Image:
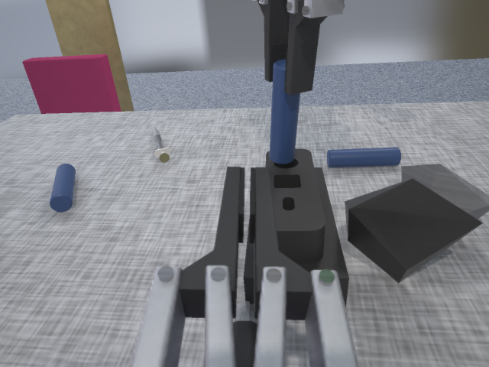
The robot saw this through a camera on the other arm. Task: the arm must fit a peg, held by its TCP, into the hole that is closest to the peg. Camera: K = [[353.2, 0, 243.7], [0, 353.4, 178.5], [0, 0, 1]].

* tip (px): (281, 158)
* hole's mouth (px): (285, 162)
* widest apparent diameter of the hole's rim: 25 px
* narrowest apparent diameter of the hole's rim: 11 px
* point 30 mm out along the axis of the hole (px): (285, 127)
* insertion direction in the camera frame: [0.07, 0.87, 0.50]
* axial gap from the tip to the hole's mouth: 6.8 mm
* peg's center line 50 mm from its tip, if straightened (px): (280, 94)
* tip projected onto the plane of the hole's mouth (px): (281, 165)
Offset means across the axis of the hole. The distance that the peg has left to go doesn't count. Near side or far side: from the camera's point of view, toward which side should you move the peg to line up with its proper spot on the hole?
Far side
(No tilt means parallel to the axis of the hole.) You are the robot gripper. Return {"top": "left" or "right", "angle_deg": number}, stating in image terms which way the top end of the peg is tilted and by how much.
{"top": "right", "angle_deg": 4.2}
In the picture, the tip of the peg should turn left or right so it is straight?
right
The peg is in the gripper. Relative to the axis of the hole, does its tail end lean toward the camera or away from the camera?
toward
